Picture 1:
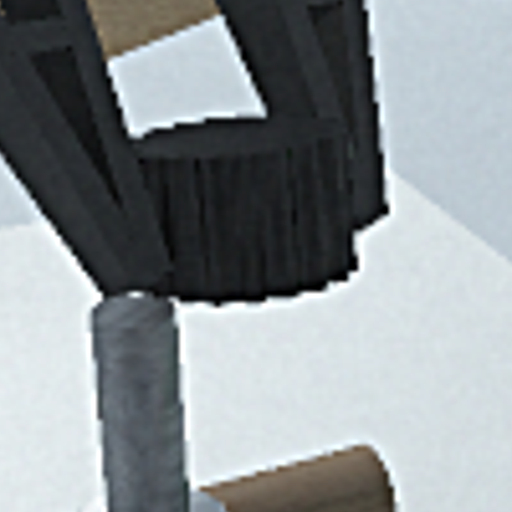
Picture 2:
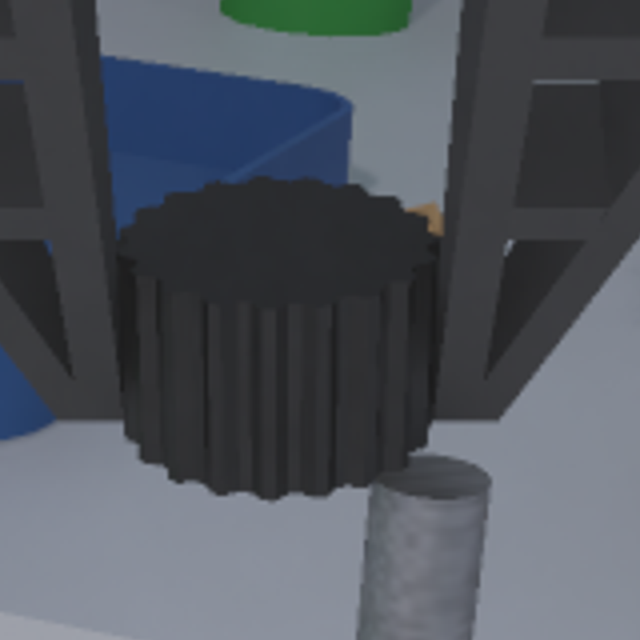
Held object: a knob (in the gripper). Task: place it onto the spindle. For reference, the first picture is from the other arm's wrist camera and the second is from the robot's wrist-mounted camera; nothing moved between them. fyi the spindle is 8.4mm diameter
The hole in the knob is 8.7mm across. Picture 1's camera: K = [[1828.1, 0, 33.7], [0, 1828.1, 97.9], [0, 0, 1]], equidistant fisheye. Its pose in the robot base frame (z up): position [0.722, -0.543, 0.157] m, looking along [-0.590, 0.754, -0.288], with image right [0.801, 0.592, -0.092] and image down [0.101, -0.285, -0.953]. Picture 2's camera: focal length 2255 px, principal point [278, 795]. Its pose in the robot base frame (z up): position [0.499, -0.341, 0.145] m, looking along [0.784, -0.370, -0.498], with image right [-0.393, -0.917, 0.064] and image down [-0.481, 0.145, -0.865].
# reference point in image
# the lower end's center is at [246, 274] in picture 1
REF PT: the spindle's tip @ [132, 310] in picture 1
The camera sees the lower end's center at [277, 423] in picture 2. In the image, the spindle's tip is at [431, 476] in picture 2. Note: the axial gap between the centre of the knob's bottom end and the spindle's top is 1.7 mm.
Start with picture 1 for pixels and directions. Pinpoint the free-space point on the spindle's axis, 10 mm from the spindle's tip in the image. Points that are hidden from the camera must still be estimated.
[125, 213]

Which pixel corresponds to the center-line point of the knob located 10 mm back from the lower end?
[238, 173]

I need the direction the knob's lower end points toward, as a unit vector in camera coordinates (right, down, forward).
[0.10, 0.98, 0.15]

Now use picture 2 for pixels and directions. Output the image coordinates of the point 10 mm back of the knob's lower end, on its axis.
[277, 291]

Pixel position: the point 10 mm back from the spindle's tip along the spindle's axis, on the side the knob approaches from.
[445, 337]

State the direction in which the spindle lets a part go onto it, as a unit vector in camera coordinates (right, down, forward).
[-0.06, 0.86, 0.50]

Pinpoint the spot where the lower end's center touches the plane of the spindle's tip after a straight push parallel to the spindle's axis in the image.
[276, 446]

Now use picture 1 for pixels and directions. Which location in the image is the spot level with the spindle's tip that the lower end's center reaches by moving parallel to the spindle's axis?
[247, 291]

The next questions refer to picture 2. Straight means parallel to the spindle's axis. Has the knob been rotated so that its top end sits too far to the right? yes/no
no

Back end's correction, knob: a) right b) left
a

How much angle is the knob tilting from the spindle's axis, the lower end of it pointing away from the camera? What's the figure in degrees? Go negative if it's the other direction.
8

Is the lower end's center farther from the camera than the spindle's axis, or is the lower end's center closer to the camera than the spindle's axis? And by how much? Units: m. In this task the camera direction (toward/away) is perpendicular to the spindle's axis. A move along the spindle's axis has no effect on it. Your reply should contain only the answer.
0.0032 m farther

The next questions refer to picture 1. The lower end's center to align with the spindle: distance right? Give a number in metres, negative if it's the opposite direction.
-0.0111

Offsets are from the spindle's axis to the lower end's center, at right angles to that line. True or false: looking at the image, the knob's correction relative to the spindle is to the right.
False
